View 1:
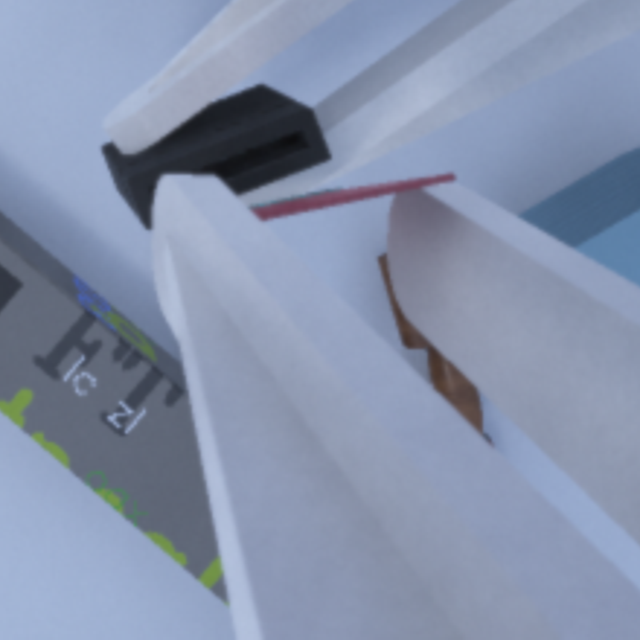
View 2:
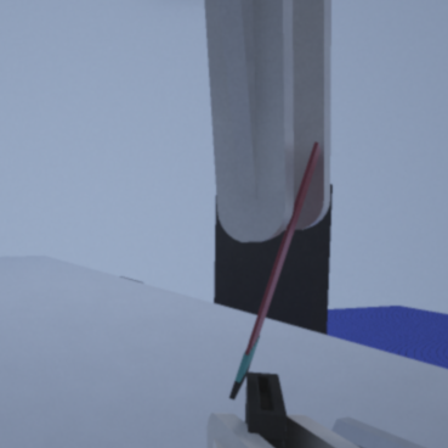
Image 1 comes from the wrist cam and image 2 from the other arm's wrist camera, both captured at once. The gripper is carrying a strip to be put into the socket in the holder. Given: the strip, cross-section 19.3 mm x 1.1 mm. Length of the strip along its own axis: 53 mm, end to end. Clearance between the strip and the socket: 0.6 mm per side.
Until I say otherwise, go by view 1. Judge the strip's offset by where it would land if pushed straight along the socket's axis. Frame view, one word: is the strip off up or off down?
down
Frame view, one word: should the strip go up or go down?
up
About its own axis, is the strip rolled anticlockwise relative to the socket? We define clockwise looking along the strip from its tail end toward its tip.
No
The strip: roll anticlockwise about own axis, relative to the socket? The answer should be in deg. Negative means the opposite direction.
-9
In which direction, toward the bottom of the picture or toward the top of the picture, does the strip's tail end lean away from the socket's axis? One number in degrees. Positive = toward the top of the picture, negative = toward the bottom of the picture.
14
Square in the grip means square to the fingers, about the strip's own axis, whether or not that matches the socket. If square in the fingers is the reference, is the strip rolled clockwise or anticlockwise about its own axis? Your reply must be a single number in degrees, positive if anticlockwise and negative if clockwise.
13
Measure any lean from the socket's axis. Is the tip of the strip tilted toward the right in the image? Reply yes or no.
yes
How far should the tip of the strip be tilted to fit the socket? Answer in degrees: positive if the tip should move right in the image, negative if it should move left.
-5°
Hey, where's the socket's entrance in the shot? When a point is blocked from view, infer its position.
x=229, y=168
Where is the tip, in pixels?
x=250, y=210
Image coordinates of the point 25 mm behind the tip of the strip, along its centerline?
x=287, y=206
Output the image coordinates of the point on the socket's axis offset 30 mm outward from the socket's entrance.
x=299, y=226
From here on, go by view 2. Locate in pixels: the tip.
x=238, y=385
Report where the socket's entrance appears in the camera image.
x=264, y=391
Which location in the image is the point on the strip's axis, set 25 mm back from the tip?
x=274, y=278
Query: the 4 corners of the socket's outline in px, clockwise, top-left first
x=257, y=375, x=267, y=376, x=273, y=410, x=261, y=409
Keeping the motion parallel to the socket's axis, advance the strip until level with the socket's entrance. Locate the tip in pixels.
x=238, y=390
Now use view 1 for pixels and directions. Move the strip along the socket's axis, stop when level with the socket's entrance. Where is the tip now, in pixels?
x=247, y=208
